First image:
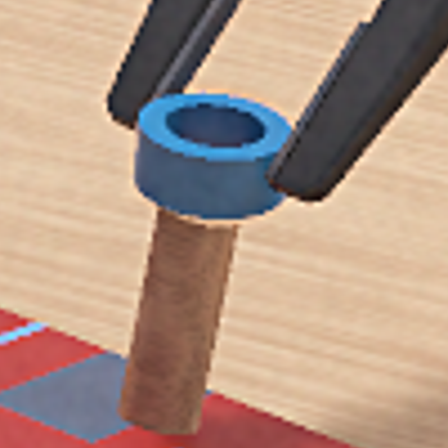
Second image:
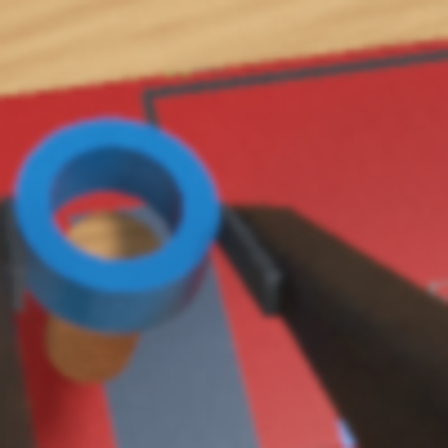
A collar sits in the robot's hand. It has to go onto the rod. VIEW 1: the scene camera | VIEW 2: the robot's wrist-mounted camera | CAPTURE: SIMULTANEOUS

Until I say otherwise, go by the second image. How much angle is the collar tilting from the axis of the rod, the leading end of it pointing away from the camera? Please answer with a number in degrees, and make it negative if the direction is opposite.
-9.9
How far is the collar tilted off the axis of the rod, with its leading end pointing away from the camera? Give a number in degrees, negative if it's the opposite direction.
-9.9
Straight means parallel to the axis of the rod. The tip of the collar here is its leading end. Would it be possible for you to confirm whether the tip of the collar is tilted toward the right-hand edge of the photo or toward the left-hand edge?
It is tilted toward the right-hand edge.
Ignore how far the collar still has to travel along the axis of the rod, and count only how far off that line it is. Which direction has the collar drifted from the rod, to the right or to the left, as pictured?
It has drifted to the left.
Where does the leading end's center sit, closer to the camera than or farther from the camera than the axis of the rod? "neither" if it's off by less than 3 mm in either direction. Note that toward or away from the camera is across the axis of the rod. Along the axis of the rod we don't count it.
neither
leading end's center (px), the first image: (209, 186)
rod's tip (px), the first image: (199, 211)
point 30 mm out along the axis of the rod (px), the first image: (239, 13)
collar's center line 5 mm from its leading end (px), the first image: (212, 154)
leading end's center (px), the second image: (109, 247)
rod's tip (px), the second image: (113, 259)
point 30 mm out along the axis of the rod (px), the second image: (144, 154)
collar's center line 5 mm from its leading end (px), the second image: (113, 223)
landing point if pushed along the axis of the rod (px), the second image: (106, 259)
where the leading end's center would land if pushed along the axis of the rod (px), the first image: (204, 213)
